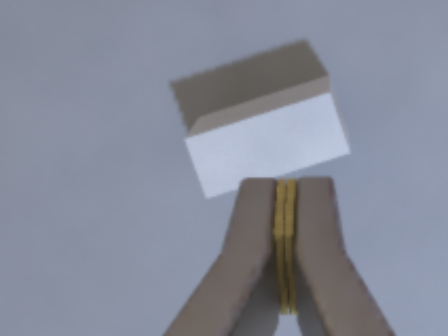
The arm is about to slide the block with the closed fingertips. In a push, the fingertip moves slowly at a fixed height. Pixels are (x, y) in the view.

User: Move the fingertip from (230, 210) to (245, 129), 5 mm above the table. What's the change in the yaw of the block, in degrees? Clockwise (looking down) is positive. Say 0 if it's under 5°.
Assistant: 39
